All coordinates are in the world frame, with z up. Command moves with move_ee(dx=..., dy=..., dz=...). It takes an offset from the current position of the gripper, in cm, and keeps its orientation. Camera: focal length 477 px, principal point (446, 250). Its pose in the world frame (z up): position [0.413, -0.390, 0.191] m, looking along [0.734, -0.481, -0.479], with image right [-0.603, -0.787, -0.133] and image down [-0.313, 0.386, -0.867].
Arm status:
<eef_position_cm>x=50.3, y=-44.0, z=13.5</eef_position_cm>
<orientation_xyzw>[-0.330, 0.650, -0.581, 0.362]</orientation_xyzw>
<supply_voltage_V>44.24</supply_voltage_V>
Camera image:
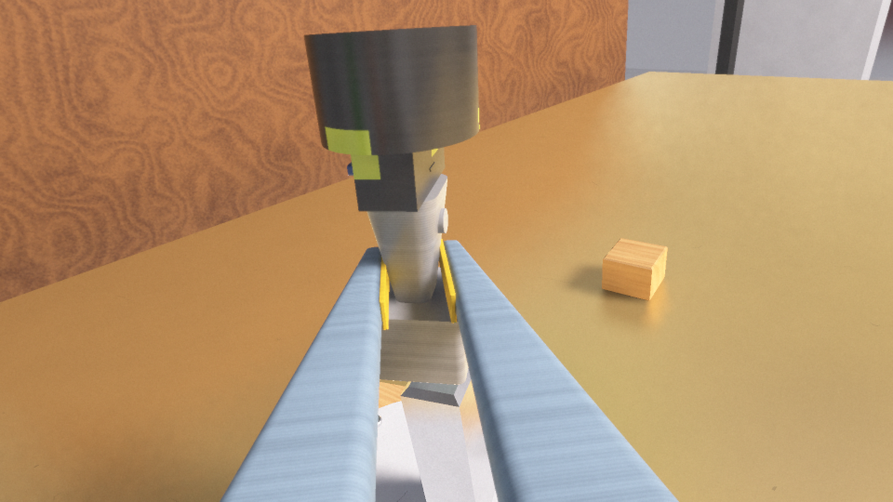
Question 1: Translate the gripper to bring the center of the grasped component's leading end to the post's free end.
move_ee(dx=0.5, dy=-0.6, dz=-1.6)
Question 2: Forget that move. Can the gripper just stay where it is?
move_ee(dx=0.0, dy=0.0, dz=0.0)
